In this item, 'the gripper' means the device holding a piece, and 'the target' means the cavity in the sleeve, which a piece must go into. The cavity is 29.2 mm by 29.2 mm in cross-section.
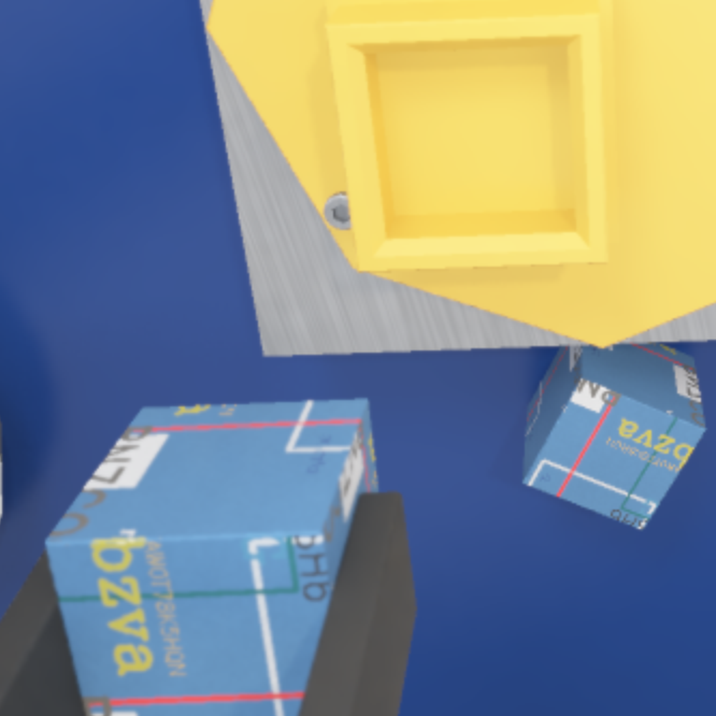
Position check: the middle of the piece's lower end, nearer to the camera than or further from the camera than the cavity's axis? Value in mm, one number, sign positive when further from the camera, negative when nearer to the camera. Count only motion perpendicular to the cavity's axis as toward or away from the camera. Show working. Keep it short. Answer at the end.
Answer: Leading end at (270, 500), cavity at (472, 150)
Gap along the axis ≈ 42.2 mm
Pushed straight in, it lands at (333, 336)
Its miss has a component of 218.7 px further from the camera
Scale that way ≈ 5.9 px/mm
Offset = 218.7 / 5.9 = 37.1 mm
Answer: 37.1
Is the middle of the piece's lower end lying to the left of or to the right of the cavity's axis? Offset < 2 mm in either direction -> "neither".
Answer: Left
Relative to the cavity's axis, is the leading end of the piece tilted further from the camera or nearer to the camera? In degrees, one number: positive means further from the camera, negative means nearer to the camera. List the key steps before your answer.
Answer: Leading end at (270, 500)
20 mm back along its center line: (227, 598)
If it were straight, that would be at (227, 611)
The difference has a component of 11.9 px nearer to the camera
At about 6.94 px/mm, that's 11.9 / 6.94 = 1.7 mm
Its rear end leans asin(1.7 / 20) = 5° that way, so its leading end points further from the camera
Answer: 5
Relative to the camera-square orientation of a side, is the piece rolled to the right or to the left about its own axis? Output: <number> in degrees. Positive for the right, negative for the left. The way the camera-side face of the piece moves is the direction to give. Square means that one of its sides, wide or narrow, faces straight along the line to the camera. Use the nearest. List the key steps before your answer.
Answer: Across its leading end, its midline runs from (161, 504) to (379, 495)
Square to the camera, that would run from (165, 459) to (372, 539)
So it's rolled about 28° to the left
Answer: -28
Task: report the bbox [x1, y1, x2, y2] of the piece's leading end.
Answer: [143, 397, 390, 596]
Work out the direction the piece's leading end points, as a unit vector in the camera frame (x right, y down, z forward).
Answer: [-0.01, -0.35, 0.94]
